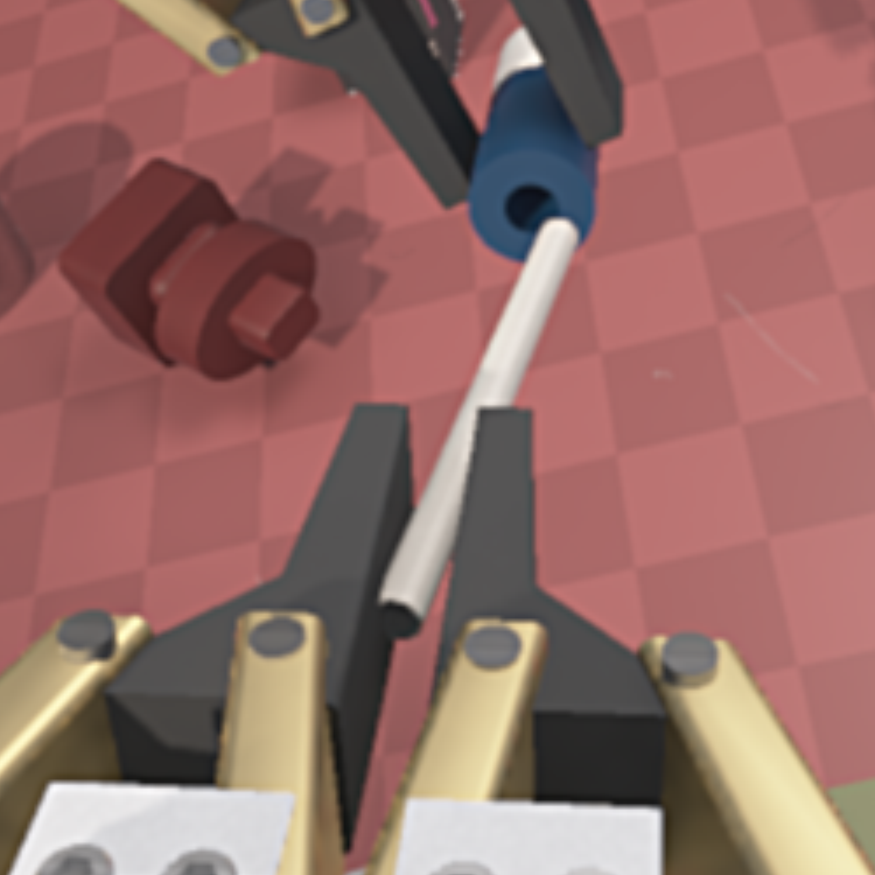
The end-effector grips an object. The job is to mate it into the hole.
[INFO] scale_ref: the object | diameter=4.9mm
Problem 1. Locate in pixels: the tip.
(559, 236)
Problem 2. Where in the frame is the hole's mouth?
(531, 208)
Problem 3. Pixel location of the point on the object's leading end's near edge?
(561, 220)
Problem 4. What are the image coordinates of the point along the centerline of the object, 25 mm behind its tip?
(515, 340)
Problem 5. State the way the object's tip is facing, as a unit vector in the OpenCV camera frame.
[0.21, -0.48, 0.85]
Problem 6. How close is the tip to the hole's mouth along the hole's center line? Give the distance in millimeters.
11.3 mm
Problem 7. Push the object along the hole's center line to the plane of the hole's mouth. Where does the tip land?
(563, 196)
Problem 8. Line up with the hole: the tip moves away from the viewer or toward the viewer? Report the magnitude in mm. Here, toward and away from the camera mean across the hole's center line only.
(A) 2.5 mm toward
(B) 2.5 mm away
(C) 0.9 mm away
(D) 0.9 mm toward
B
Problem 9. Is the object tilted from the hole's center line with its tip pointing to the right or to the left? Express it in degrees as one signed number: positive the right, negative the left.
+9
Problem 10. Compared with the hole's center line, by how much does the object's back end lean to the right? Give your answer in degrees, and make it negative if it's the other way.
-9
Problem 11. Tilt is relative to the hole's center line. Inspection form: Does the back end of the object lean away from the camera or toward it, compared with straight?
The back end leans 2° away from the camera.
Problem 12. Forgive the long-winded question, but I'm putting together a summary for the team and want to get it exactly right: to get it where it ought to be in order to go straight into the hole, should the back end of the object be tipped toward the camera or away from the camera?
Toward
